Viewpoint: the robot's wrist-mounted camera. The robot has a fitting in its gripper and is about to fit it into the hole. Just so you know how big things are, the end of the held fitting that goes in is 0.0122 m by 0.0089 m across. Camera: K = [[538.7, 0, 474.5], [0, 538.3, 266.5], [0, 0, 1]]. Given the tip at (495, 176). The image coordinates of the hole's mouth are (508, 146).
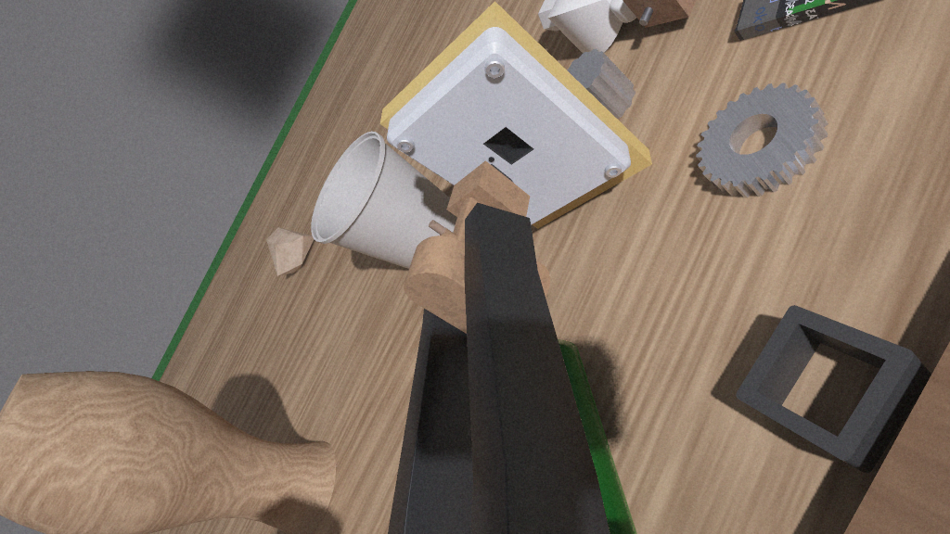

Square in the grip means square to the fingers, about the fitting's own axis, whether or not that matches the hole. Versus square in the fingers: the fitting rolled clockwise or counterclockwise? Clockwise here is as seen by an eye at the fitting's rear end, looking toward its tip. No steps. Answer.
clockwise

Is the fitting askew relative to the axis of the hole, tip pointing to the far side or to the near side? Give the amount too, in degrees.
far side, 5°

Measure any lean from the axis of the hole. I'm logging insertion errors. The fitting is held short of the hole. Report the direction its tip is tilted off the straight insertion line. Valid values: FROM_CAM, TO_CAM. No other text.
FROM_CAM

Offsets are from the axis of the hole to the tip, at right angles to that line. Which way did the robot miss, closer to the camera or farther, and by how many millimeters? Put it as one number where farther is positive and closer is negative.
-1 mm

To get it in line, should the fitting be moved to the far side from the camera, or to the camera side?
To the far side from the camera, 1 mm.

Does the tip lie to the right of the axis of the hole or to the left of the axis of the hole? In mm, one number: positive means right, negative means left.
-4

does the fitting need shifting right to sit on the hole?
yes

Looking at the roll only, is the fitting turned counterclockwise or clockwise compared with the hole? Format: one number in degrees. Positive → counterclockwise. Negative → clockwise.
4

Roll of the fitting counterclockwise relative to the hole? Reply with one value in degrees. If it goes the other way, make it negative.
4

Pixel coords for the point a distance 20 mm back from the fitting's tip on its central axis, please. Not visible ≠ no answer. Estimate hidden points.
(483, 224)

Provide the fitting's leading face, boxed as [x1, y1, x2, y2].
[479, 163, 511, 188]

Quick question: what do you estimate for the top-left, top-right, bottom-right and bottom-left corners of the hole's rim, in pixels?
(484, 143), (505, 128), (532, 149), (511, 163)

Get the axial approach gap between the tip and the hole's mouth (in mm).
14 mm

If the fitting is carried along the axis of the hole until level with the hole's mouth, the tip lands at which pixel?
(495, 145)
